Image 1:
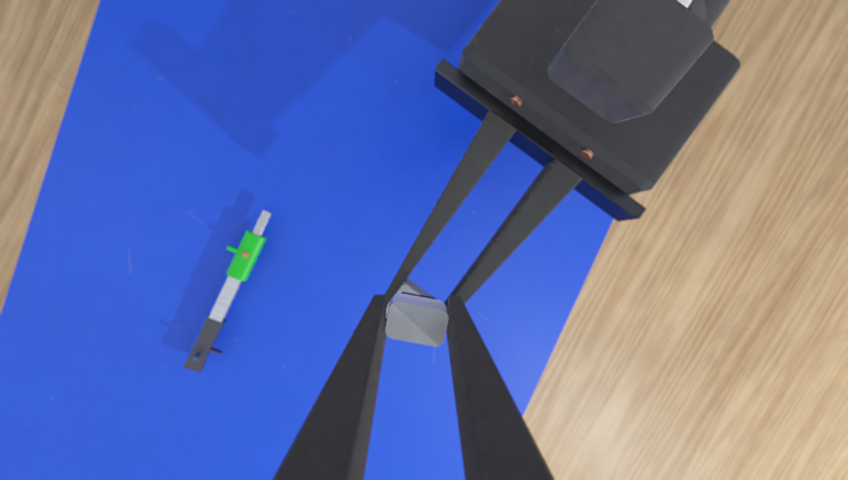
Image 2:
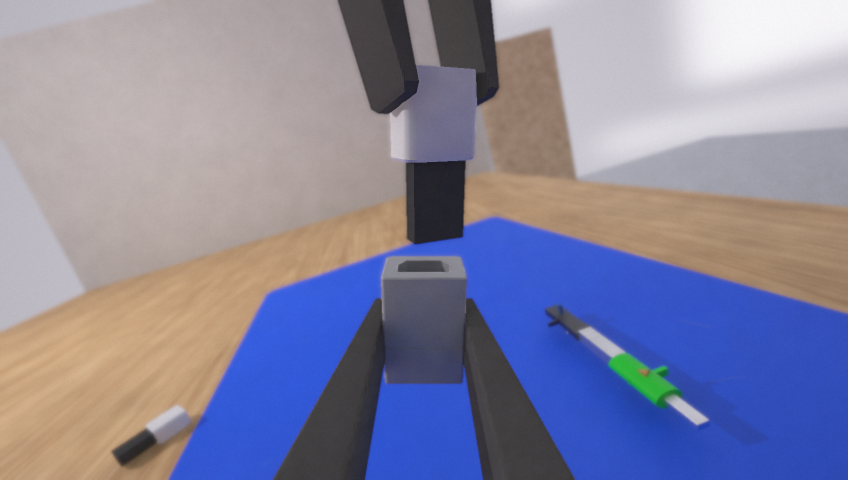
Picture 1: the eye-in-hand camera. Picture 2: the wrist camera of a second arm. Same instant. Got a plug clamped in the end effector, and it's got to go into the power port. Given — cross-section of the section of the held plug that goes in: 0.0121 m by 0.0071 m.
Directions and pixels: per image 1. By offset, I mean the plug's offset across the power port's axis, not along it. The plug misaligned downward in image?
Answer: No
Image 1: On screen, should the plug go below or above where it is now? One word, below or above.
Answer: below
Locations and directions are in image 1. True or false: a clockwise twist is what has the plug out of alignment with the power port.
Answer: False
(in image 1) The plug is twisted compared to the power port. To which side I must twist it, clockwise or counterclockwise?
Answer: Clockwise
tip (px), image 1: (417, 304)
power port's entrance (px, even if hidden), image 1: (414, 313)
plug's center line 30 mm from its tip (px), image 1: (416, 320)
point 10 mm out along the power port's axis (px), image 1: (413, 318)
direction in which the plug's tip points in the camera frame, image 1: [-0.02, 0.03, 1.00]
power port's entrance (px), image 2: (423, 266)
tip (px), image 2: (432, 237)
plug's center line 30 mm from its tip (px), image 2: (433, 95)
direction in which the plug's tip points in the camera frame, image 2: [0.00, 0.95, 0.30]
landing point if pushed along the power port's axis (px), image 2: (432, 273)
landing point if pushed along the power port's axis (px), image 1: (417, 301)
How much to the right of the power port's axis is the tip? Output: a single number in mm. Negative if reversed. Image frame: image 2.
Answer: 2
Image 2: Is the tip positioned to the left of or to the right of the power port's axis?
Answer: right
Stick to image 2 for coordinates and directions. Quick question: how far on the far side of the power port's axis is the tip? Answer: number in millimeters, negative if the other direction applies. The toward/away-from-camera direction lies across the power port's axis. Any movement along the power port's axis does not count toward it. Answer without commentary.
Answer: -5
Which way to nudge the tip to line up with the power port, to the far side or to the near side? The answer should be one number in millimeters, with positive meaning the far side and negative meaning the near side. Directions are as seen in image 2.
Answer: 5
